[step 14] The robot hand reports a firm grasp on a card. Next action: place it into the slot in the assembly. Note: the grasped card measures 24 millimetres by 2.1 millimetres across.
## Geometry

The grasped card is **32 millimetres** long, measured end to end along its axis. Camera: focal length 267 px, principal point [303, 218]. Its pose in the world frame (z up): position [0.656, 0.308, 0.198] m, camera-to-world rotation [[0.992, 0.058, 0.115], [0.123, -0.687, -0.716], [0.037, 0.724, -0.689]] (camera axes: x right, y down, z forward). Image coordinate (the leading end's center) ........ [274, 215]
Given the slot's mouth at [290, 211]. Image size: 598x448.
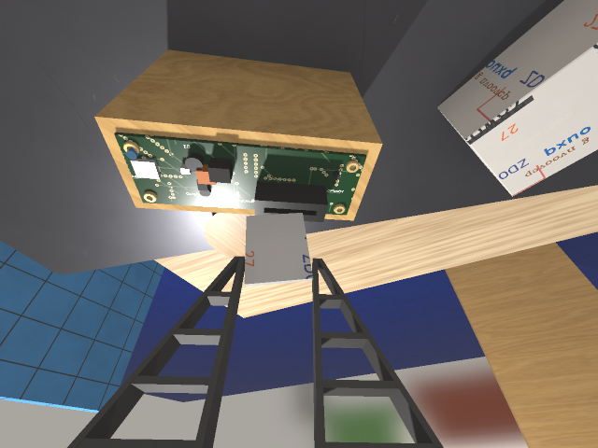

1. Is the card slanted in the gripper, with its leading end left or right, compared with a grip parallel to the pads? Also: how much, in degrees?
Left, 7°
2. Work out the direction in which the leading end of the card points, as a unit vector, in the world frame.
[-0.09, 0.03, -1.00]
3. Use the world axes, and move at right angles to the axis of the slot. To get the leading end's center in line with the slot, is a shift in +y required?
No
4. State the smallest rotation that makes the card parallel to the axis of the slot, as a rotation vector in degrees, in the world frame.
[-2, -5, 0]
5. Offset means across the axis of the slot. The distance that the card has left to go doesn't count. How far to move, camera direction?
6.1 mm away from the camera.
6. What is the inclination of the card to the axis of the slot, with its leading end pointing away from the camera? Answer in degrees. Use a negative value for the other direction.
-2
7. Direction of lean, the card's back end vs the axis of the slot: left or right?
Right
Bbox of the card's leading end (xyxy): [246, 212, 302, 218]
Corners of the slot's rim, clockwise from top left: [264, 208], [316, 211], [315, 215], [264, 212]
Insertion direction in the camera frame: [-0.04, -0.72, 0.69]
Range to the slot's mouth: 12.6 cm
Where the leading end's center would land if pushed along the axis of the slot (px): [275, 201]
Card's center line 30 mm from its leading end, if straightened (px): [271, 276]
